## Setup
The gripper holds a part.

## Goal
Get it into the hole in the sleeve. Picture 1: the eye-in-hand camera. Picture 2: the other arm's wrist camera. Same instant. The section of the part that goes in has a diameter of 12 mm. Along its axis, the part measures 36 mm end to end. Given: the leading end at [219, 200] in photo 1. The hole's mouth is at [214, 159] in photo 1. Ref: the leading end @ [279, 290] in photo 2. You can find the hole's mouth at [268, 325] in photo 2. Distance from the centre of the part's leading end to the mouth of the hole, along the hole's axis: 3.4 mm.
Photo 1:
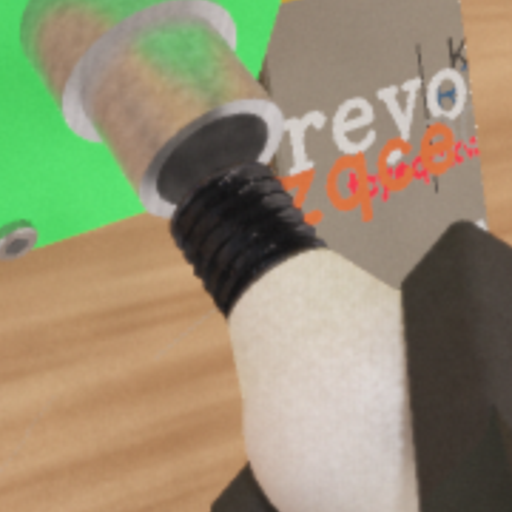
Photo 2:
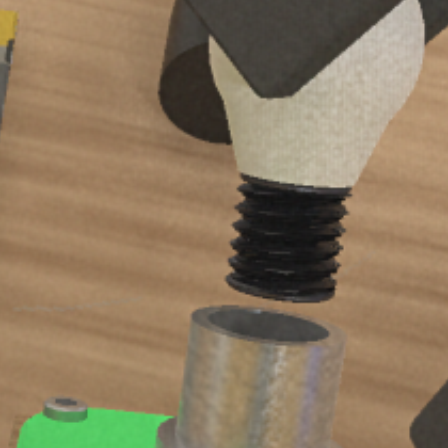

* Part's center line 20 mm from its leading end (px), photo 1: [332, 363]
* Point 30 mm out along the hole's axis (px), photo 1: [389, 408]
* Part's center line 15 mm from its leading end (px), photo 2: [300, 147]
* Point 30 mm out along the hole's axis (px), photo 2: [311, 31]
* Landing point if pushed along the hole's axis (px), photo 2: [274, 321]
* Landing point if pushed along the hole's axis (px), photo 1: [202, 175]
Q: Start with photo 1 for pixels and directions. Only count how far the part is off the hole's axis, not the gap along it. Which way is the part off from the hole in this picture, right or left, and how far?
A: Left, 1.8 mm
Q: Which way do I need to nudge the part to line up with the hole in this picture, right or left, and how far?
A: Right, 1.8 mm
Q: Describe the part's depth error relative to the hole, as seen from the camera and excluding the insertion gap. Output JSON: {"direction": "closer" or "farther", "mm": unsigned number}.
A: {"direction": "farther", "mm": 1.3}
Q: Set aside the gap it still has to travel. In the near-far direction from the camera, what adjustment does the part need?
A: Move it nearer the camera.
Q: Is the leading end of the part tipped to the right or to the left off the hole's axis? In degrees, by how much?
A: 0 degrees
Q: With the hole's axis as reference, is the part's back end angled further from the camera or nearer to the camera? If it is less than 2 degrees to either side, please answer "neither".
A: neither
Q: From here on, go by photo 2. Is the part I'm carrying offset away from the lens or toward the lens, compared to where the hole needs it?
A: It's offset away from the lens.
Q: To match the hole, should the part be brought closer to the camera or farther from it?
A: Closer
